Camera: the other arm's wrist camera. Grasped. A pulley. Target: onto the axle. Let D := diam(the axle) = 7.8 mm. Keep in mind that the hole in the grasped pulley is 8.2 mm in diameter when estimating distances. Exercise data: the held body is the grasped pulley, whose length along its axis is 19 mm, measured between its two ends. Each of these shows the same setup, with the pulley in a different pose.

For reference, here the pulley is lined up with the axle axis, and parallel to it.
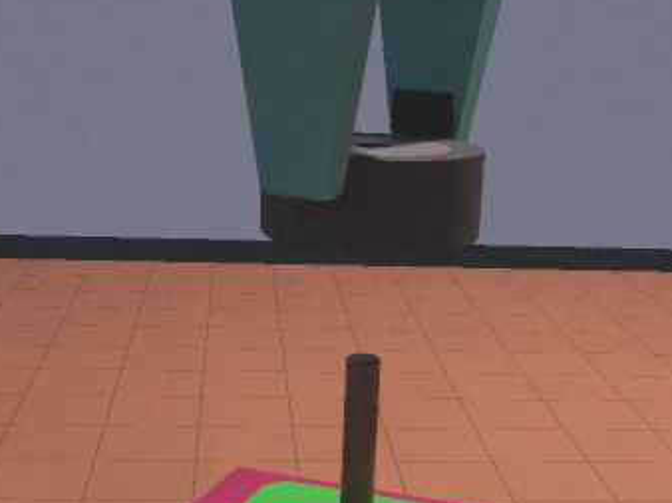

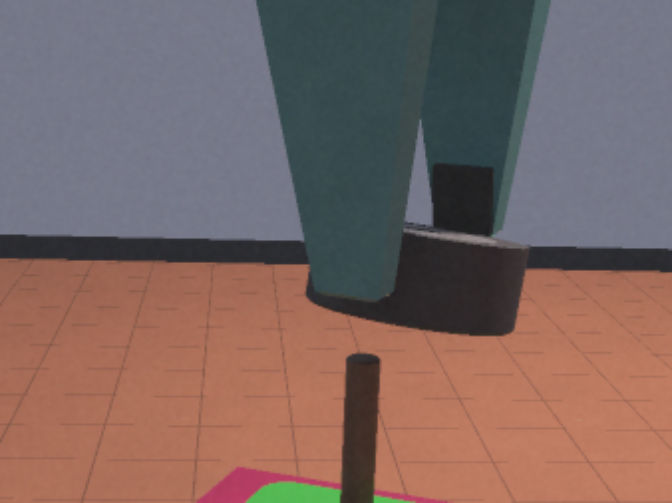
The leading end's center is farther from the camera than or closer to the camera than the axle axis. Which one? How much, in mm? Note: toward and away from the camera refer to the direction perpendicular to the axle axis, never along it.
Farther, 4.6 mm

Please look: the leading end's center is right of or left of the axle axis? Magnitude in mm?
Right, 9.7 mm

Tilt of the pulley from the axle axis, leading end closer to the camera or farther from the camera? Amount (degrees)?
Closer, 7.3°

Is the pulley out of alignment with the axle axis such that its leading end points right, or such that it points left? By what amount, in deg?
Left, 6.6°
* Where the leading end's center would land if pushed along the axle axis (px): (406, 353)

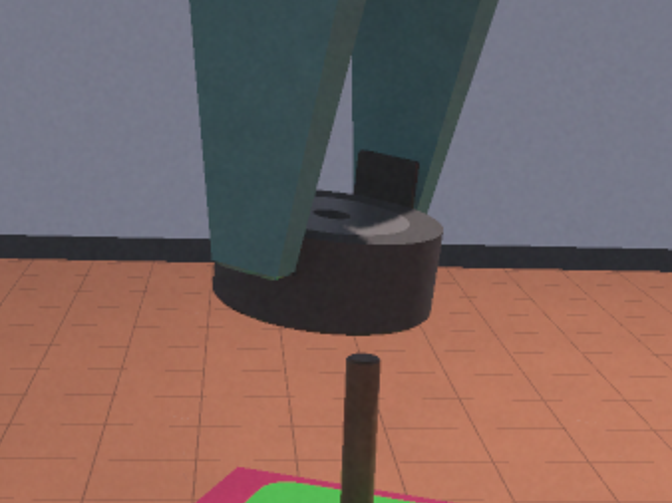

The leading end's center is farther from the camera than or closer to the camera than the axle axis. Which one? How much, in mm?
Closer, 5.3 mm

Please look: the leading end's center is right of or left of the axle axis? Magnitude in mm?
Left, 9.7 mm

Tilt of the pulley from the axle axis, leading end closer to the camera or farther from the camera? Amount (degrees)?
Farther, 2.7°

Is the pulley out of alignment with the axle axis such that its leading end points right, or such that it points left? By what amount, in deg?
Left, 4.8°
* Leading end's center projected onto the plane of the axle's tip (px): (319, 362)

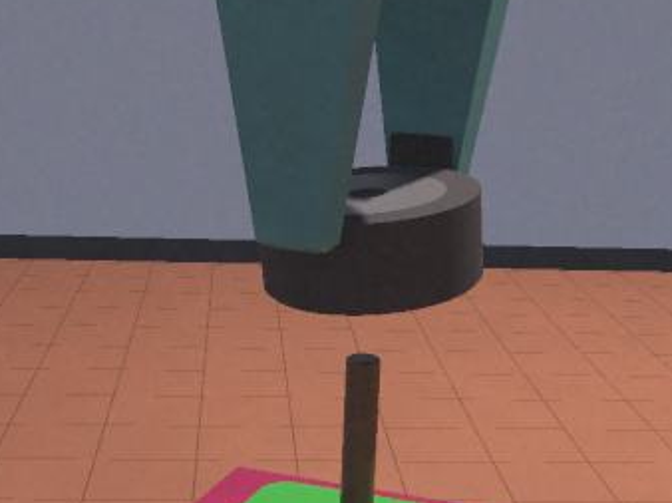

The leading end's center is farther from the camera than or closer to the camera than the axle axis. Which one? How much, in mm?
Closer, 4.1 mm

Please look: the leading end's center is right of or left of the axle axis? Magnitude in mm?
Right, 1.3 mm

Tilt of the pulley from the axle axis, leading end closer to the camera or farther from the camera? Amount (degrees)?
Farther, 5.5°

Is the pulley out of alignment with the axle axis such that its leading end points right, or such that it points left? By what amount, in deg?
Right, 6.1°
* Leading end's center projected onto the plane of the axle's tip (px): (369, 362)

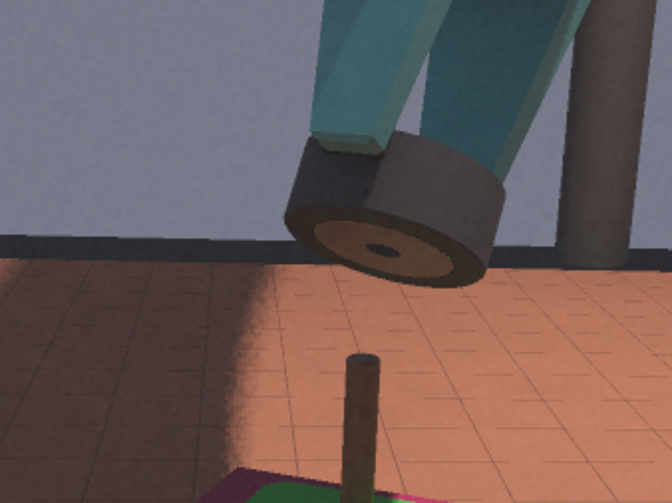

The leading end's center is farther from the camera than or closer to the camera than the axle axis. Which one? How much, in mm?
Farther, 10.7 mm

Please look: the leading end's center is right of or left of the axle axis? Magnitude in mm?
Right, 3.2 mm

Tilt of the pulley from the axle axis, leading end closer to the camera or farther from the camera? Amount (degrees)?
Closer, 29.0°

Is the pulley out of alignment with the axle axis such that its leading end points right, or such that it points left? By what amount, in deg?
Left, 12.8°
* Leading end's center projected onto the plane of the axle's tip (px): (378, 344)

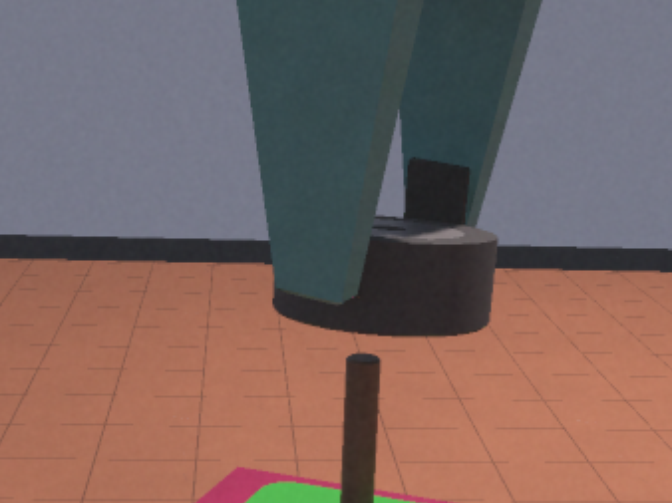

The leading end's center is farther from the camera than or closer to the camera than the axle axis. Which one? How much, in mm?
Closer, 3.0 mm

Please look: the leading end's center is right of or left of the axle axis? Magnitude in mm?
Right, 3.3 mm

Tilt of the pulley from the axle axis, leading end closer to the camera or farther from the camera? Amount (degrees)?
Closer, 4.0°

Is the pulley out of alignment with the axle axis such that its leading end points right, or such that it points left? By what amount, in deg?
Left, 1.8°
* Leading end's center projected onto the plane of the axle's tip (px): (378, 361)

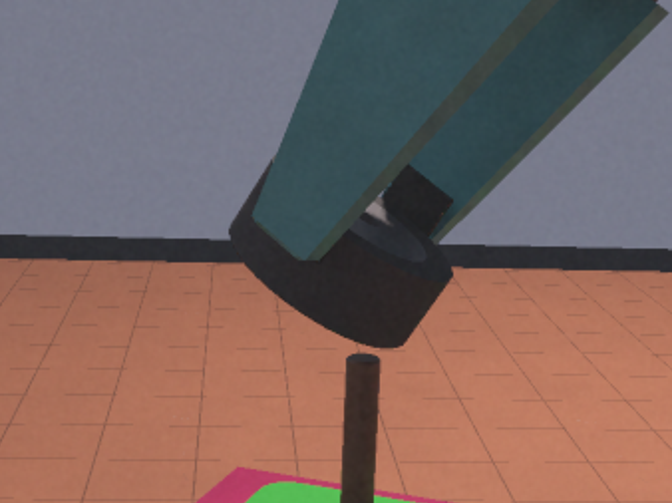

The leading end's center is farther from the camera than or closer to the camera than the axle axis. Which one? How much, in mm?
Farther, 6.7 mm

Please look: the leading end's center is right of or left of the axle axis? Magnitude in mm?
Left, 10.9 mm

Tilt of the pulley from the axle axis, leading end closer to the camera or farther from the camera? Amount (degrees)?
Farther, 6.6°

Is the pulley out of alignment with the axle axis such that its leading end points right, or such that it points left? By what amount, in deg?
Left, 30.5°
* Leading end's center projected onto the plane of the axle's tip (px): (315, 347)

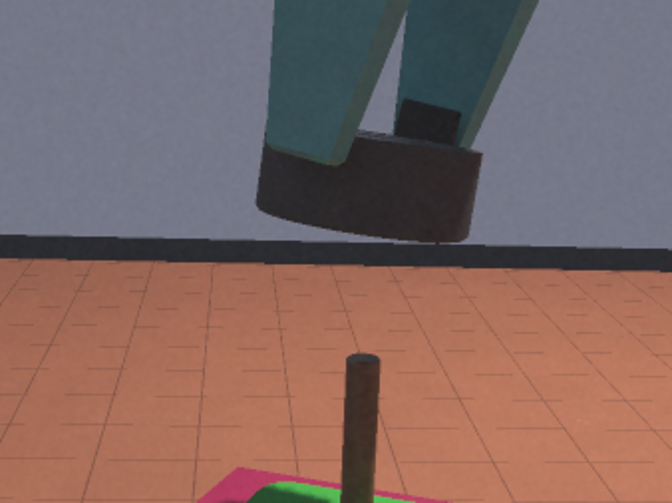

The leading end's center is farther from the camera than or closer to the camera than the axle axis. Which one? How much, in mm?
Farther, 5.3 mm

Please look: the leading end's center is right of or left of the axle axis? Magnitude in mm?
Left, 1.8 mm

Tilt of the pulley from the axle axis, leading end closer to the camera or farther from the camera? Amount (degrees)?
Closer, 4.2°

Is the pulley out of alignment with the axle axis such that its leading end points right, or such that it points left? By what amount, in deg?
Left, 6.2°
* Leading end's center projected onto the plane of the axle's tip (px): (355, 350)
